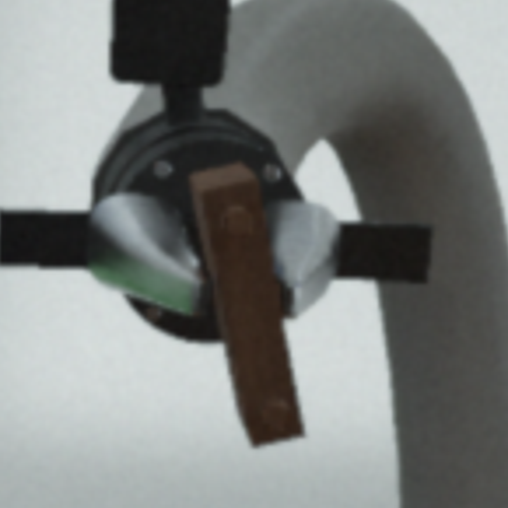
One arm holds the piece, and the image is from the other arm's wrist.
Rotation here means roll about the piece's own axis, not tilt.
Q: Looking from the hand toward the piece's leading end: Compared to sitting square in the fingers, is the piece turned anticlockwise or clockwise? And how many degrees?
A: Clockwise, 15°
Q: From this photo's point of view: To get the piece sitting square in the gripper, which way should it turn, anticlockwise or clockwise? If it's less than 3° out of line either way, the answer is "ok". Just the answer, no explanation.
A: Clockwise
